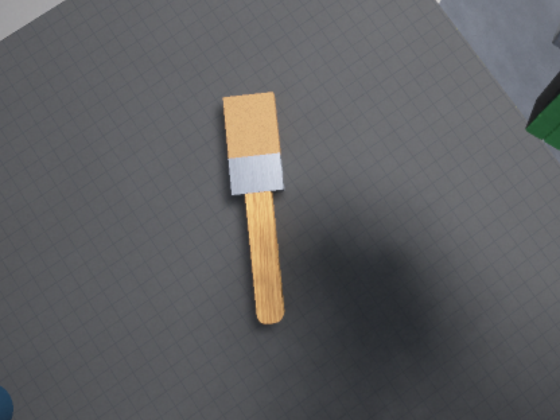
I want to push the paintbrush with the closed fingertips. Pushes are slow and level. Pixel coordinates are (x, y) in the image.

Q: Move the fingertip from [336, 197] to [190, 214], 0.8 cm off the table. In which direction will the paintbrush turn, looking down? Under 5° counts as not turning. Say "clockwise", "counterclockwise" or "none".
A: clockwise
